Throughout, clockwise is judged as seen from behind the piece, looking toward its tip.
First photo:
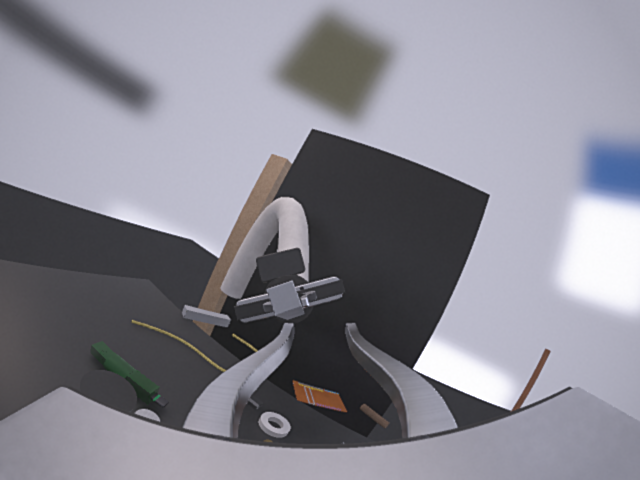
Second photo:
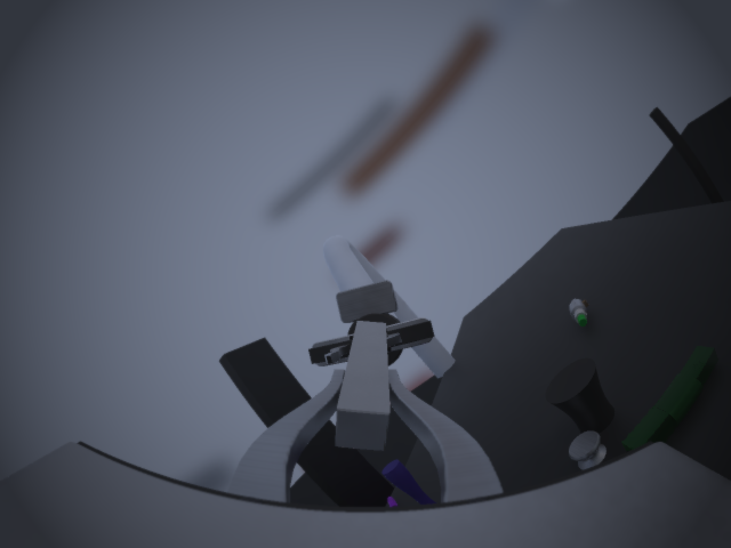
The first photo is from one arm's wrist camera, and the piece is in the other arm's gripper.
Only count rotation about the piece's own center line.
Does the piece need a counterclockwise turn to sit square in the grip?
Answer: yes
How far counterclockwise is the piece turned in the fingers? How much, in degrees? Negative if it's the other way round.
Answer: -4
